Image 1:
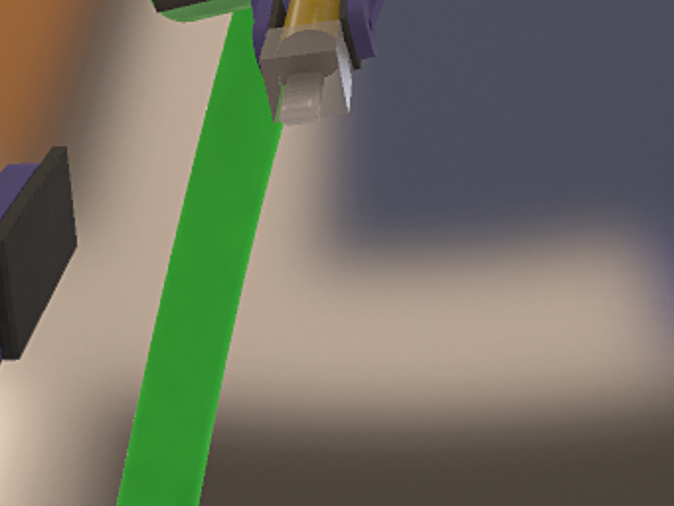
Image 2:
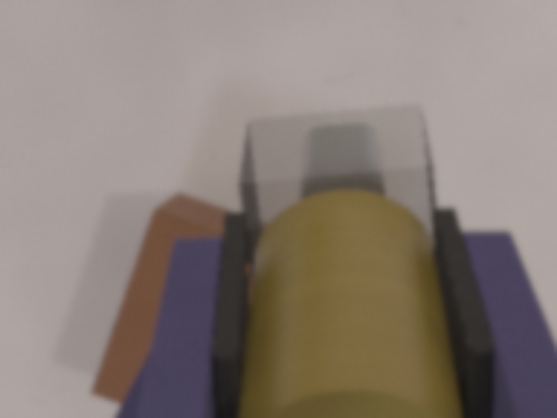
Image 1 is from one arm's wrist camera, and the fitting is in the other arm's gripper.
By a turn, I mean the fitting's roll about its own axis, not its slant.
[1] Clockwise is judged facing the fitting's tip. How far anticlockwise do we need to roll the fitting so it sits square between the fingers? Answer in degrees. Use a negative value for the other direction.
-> 4.9
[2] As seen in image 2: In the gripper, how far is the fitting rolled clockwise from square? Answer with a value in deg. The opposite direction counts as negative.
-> -4.9
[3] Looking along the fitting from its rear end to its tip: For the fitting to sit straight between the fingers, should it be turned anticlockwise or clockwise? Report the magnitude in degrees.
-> Clockwise, 4.9°
